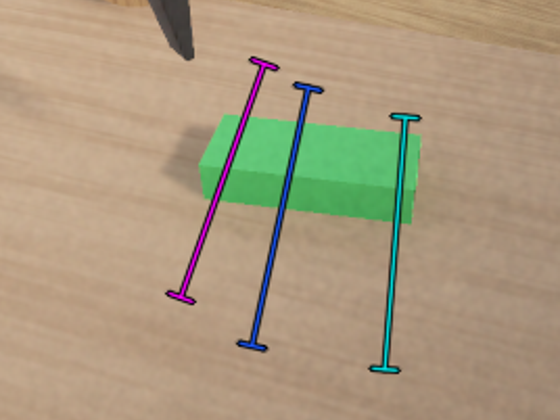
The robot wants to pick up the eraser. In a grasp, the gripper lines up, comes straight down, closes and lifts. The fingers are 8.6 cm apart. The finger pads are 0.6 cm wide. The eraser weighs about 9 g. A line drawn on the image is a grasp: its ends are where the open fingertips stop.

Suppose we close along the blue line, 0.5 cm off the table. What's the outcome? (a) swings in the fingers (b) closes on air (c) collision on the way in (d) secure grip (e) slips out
d
